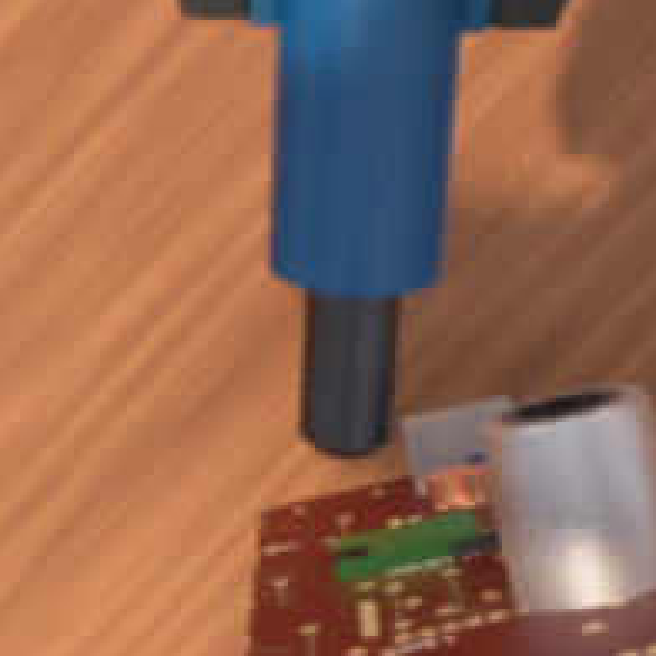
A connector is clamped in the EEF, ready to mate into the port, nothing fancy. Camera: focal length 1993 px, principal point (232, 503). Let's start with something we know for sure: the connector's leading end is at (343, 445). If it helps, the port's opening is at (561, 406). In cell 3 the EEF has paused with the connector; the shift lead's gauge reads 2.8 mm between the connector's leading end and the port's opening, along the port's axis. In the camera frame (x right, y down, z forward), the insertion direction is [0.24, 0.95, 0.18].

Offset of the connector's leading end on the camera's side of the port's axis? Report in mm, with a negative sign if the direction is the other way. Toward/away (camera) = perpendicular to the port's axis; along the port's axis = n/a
12.5
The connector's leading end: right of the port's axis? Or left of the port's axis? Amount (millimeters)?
Left, 13.5 mm
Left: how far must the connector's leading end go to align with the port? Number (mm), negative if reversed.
-13.5
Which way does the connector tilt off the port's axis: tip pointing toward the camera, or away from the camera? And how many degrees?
Away, 14°
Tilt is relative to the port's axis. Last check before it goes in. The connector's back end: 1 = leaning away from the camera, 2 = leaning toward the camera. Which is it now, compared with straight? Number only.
2
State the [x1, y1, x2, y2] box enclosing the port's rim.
[515, 393, 607, 418]
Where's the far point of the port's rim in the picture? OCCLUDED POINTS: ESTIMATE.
(557, 398)
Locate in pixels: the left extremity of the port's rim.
(515, 416)
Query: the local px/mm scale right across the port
15.7
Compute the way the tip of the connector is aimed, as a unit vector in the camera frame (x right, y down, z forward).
[-0.03, 0.90, 0.43]
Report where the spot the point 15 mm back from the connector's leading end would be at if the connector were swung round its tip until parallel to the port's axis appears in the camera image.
(284, 195)
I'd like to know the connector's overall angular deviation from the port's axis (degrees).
21°
